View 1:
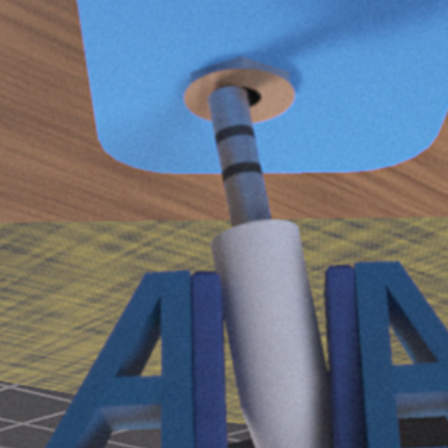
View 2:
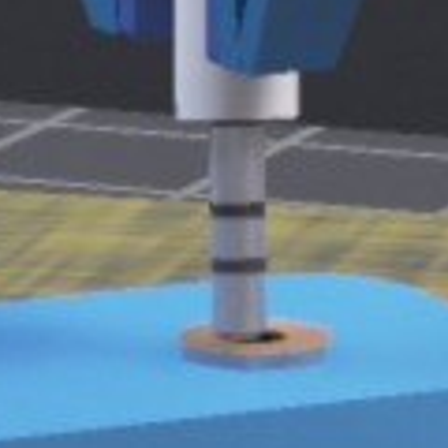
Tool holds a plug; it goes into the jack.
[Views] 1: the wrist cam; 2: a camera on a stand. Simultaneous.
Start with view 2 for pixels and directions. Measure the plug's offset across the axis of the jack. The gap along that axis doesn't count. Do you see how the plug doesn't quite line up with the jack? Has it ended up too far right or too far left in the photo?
It's ended up too far left.
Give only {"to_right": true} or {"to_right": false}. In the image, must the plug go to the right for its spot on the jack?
{"to_right": true}
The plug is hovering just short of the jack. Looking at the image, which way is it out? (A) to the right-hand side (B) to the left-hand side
B
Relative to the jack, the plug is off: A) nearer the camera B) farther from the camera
A
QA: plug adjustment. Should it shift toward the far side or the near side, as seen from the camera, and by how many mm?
Far side, 1.9 mm
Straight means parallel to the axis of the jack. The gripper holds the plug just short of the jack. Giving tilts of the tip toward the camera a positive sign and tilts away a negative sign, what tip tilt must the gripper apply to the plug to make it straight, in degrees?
-9°
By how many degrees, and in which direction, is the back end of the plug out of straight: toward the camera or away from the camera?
9°, away from the camera
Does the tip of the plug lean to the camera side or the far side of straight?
It leans to the camera side, by 9°.
